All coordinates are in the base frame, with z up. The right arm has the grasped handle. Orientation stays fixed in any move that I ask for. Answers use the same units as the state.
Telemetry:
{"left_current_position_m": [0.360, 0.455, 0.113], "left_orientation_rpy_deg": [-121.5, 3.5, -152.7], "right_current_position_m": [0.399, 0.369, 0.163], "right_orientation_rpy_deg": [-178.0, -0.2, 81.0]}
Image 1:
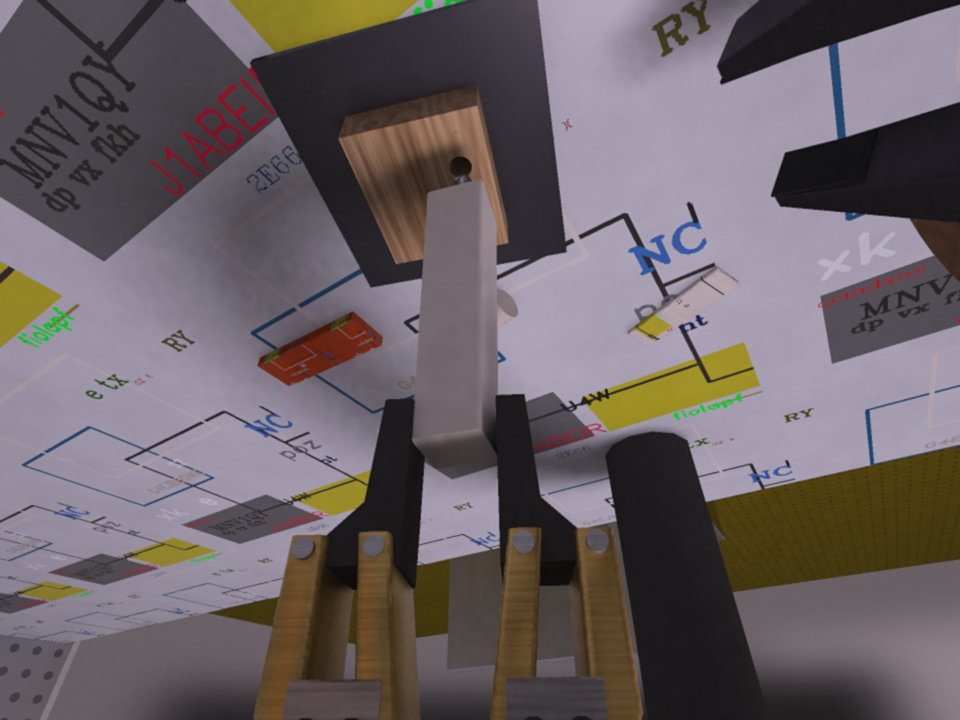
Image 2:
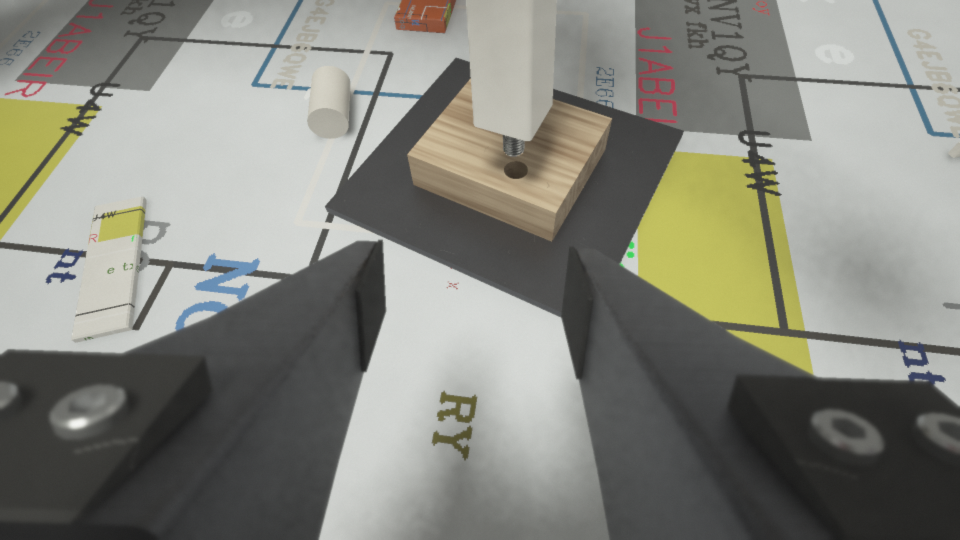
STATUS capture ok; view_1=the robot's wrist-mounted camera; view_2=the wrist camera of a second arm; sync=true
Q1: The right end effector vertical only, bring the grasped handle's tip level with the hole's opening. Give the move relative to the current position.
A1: [0.000, 0.000, -0.012]

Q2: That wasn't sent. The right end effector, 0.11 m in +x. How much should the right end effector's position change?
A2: [0.110, 0.000, 0.000]
